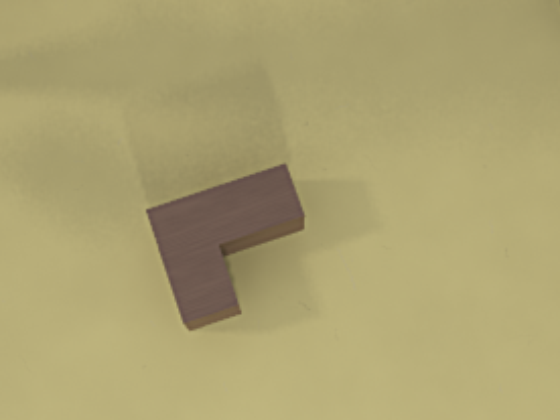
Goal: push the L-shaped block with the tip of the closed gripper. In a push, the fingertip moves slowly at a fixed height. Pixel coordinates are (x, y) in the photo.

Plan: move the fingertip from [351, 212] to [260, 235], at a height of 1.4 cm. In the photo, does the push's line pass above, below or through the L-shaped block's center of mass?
Through it

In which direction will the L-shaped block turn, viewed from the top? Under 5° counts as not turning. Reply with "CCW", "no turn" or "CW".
no turn
